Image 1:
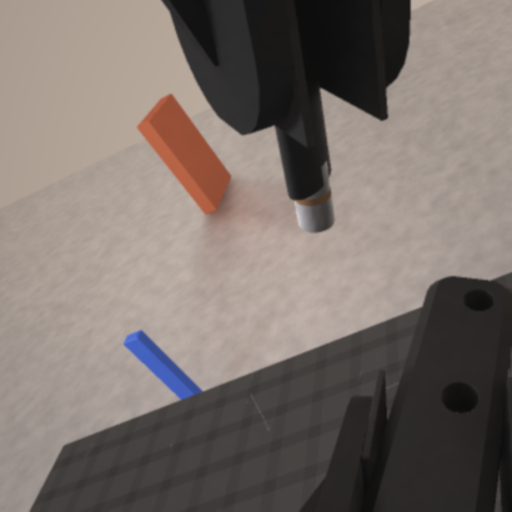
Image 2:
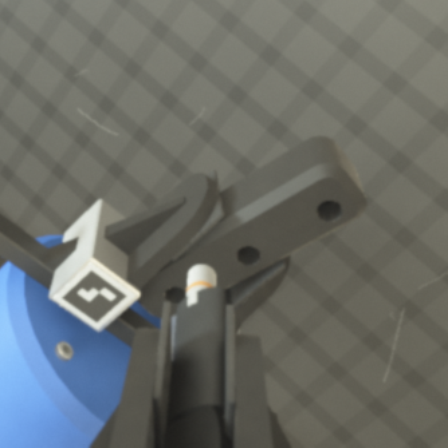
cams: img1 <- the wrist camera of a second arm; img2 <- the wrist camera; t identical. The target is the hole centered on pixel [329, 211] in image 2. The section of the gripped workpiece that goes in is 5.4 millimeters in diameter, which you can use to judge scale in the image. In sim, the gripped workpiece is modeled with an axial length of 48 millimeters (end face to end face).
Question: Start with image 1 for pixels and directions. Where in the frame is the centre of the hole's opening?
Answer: (478, 299)
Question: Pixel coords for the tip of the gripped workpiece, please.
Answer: (317, 222)
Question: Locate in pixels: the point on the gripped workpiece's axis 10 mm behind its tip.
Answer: (307, 164)
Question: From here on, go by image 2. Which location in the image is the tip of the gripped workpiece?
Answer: (202, 274)
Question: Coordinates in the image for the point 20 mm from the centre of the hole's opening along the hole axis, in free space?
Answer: (343, 266)
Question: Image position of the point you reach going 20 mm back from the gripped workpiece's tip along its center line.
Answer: (198, 354)
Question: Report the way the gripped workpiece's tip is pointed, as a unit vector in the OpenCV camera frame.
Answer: [0.09, -0.46, 0.88]
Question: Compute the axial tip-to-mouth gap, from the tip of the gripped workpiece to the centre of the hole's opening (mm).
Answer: 31
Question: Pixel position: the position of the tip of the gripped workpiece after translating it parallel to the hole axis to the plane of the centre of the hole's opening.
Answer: (206, 189)
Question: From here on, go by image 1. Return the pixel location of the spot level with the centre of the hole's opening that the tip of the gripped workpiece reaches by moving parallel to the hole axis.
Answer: (340, 360)
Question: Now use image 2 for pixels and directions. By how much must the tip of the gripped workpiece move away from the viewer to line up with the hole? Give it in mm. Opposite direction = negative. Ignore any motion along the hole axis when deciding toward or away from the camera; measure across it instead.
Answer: 9
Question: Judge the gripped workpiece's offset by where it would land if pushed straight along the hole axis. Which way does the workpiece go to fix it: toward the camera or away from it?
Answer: Away from the camera, 9 mm.
